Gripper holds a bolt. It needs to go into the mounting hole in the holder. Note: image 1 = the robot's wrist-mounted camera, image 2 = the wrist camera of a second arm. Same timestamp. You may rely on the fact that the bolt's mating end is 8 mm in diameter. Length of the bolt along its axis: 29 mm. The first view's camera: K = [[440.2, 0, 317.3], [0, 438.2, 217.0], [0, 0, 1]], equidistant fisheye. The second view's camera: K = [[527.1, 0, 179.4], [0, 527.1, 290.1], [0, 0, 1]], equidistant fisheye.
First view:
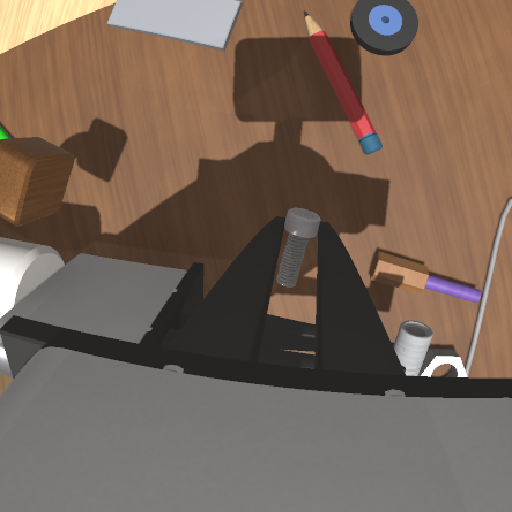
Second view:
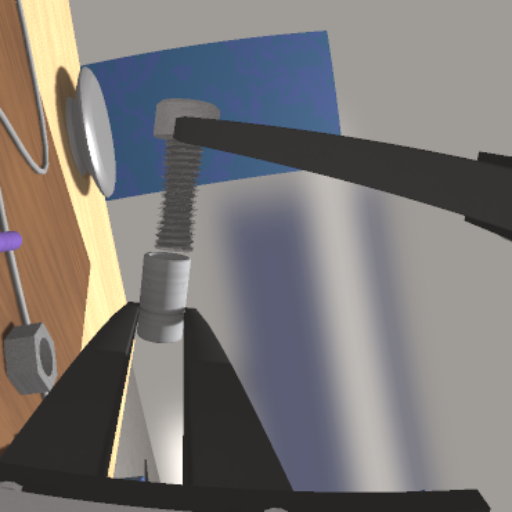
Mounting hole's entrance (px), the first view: (417,328)
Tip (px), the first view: (286,282)
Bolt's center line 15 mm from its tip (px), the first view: (295,247)
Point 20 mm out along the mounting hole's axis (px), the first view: (431,286)
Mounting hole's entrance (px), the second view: (167,255)
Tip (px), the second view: (173,249)
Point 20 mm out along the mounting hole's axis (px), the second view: (174,190)
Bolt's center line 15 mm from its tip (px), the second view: (181,173)
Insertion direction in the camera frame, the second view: [-0.11, 0.97, 0.24]
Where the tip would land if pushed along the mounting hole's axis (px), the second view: (167,305)
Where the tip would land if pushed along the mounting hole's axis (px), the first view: (281,307)
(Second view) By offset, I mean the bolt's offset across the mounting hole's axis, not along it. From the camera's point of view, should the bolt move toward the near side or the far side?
Toward the far side.
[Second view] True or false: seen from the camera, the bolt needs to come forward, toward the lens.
False
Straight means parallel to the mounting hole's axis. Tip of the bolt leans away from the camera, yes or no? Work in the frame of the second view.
No
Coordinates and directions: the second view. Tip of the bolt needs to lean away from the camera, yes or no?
Yes
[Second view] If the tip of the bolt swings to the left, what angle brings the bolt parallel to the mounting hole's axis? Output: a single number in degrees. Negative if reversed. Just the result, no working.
0
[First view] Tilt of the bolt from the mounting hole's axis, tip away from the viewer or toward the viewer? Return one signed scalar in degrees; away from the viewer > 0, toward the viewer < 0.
-1
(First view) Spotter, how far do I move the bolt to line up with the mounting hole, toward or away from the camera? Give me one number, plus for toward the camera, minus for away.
-11.6 mm
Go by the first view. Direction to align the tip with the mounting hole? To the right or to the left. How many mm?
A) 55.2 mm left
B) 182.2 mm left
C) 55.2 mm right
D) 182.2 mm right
C
